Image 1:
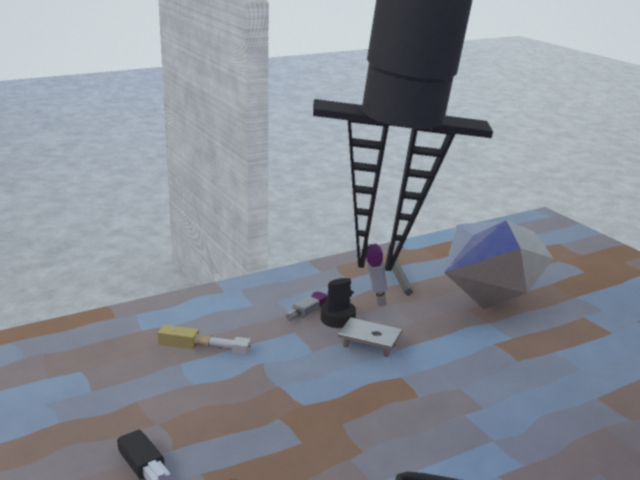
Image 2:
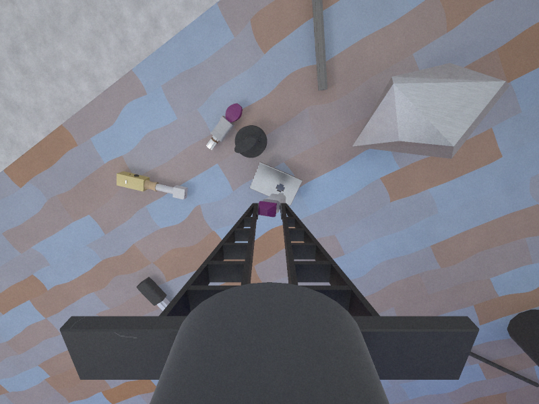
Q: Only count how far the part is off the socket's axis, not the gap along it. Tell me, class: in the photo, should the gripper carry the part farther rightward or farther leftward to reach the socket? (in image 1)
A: It should carry it farther leftward.

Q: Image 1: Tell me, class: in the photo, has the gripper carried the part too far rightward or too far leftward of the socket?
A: It has carried it too far rightward.

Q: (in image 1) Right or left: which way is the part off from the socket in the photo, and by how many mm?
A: Right, 2.8 mm

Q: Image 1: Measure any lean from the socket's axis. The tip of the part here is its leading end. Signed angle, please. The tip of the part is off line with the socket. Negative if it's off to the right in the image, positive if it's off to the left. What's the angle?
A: -12°

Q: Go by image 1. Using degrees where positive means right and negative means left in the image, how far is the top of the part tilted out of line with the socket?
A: -12°

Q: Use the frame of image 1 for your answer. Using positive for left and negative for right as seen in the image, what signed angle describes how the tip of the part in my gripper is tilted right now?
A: -12°

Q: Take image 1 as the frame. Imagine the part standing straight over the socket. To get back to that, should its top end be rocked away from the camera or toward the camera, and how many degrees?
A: Toward the camera, 4 degrees.
